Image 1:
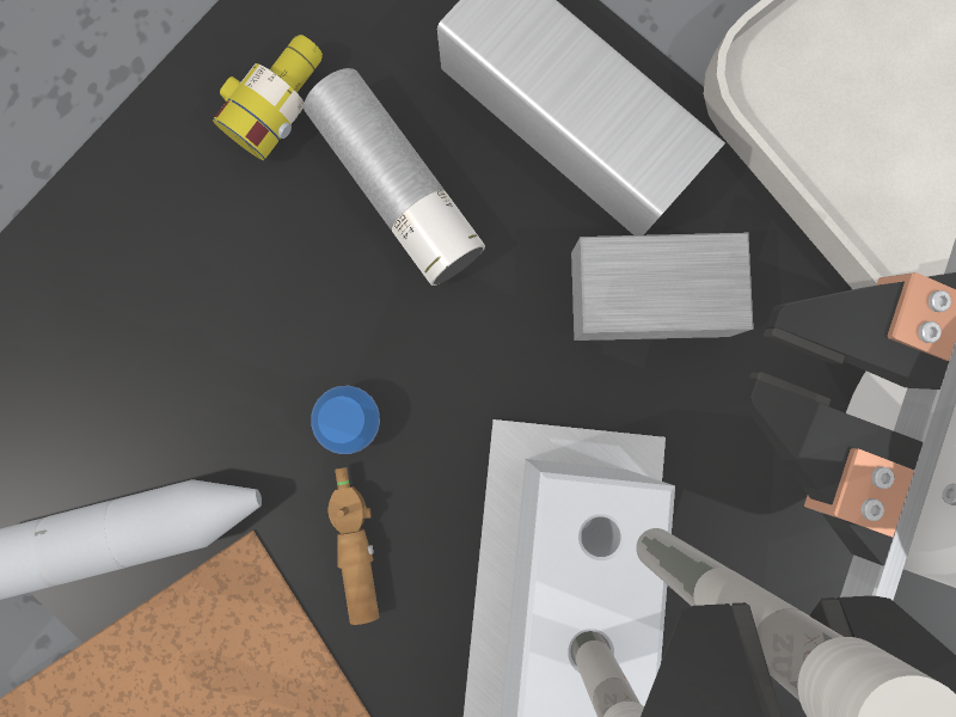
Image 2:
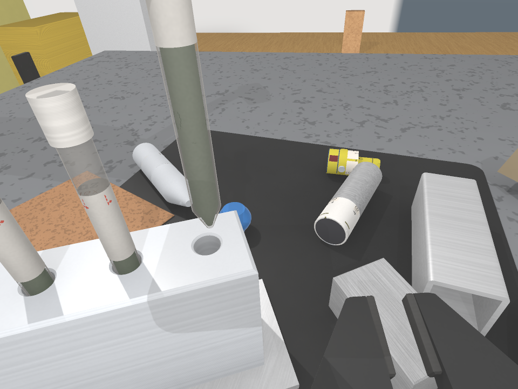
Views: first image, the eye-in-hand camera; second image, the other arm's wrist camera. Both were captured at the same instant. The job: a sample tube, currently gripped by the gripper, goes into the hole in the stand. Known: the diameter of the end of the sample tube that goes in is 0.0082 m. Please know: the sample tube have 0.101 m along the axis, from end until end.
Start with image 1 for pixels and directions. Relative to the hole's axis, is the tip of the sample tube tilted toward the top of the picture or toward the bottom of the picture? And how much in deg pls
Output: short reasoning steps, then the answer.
Tip at [648, 542]
50 mm back along its center line: [721, 596]
If it were straight, that would be at [721, 596]
The difference has a component of 0.0 px toward the top of the picture
At about 6.83 px/mm, that's 0.0 / 6.83 = 0.0 mm
Its tail end leans asin(0.0 / 50) = 0° that way
Answer: 0°
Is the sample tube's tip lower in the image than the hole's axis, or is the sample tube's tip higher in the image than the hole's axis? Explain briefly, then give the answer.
Tip at [648, 542], hole at [601, 537]
Gap along the axis ≈ 14.3 mm
Pushed straight in, it lands at [634, 532]
Its miss has a component of 4.6 px toward the top of the picture
Scale that way ≈ 4.34 px/mm
Offset = 4.6 / 4.34 = 1.1 mm
Answer: higher
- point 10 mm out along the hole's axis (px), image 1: [608, 544]
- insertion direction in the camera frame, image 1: [0.01, 0.08, 1.00]
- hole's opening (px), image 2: [206, 243]
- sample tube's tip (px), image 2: [210, 226]
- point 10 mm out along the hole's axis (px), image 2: [202, 221]
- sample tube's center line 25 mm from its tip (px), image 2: [196, 151]
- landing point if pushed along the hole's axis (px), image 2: [216, 258]
